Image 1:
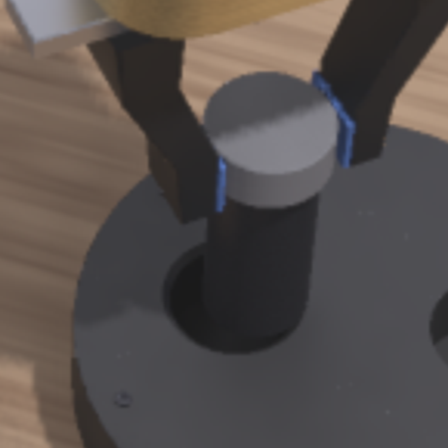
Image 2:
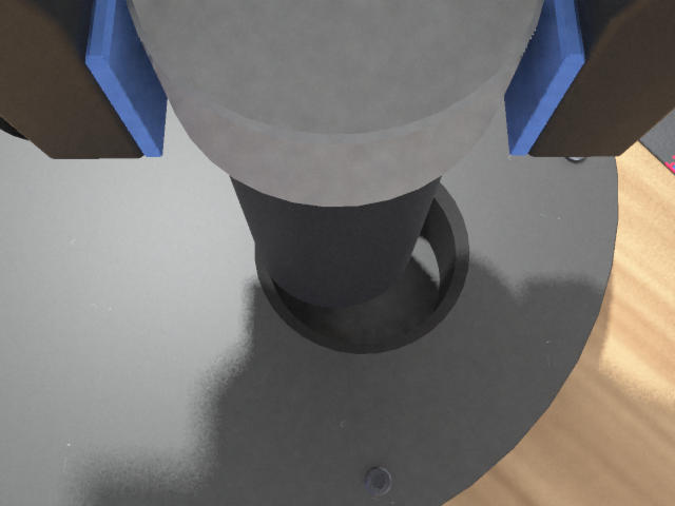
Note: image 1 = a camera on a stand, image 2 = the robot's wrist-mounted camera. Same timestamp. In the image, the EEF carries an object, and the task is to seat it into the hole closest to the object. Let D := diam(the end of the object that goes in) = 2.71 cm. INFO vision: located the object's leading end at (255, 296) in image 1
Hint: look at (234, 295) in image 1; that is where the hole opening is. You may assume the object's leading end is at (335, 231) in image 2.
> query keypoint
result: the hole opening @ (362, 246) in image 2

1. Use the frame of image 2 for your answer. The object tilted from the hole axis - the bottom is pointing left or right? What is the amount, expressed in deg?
0°
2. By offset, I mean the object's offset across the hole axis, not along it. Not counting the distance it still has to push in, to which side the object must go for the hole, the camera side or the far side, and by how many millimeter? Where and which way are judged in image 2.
To the camera side, 2.3 mm.
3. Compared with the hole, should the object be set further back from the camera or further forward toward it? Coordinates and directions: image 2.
Further forward
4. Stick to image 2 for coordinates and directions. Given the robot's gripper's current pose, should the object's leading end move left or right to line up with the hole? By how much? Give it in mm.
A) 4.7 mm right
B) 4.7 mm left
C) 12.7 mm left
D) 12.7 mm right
A
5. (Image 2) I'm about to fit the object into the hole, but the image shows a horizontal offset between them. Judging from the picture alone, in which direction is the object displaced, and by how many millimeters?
Left, 4.7 mm.
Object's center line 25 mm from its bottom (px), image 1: (260, 232)
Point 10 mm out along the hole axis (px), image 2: (364, 226)
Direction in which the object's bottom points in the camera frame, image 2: [-0.01, 0.30, 0.95]
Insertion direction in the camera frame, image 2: [-0.01, 0.31, 0.95]
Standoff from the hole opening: 0.2 mm
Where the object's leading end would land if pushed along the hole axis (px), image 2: (335, 232)
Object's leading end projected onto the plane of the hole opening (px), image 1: (255, 297)
